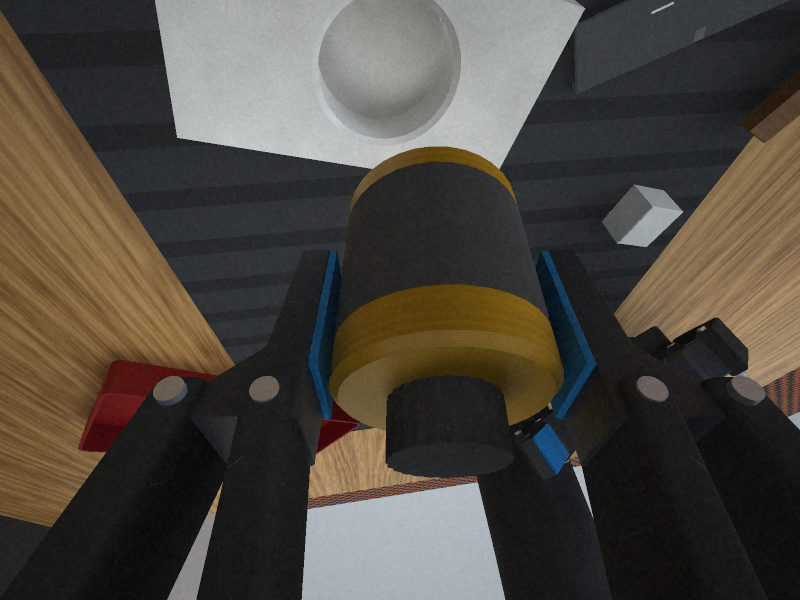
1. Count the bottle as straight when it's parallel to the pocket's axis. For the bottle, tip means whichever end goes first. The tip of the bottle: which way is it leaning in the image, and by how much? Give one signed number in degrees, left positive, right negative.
-8°

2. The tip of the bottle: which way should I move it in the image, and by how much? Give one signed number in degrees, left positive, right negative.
8°

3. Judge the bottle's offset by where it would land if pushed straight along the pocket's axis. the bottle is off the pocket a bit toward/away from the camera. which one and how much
away, 15.1 mm

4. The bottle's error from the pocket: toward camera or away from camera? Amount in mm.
Away from camera, 15.1 mm.

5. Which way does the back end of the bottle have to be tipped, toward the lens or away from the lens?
Away from the lens

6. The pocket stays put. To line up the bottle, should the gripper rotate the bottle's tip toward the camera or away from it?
Rotate the tip 3° toward the camera.

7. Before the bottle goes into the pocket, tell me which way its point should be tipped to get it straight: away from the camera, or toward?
Toward
